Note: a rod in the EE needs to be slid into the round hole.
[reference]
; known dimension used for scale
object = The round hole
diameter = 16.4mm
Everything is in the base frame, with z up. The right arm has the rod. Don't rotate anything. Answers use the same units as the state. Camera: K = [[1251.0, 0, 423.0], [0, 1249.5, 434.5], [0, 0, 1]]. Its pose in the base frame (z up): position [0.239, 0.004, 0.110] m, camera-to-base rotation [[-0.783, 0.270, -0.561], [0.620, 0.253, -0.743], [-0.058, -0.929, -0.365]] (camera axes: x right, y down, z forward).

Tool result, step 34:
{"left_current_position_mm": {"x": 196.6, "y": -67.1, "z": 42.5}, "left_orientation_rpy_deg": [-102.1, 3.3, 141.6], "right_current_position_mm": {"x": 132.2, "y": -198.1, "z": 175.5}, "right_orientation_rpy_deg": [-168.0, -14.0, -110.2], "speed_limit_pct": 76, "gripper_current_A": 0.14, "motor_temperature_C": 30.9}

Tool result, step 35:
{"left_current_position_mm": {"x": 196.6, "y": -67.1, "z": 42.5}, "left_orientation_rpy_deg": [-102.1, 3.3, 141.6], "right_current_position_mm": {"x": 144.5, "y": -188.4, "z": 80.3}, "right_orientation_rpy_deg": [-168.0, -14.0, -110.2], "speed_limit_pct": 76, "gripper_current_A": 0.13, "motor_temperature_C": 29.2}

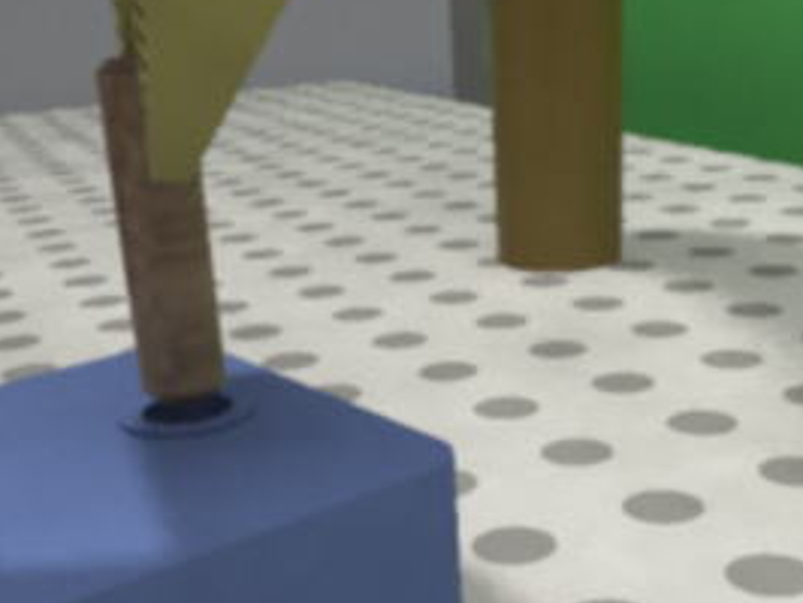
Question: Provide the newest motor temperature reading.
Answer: 29.2 C
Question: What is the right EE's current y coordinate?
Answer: -188.4 mm
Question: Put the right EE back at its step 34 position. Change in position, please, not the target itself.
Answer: {"x": -12.3, "y": -9.7, "z": 95.2}
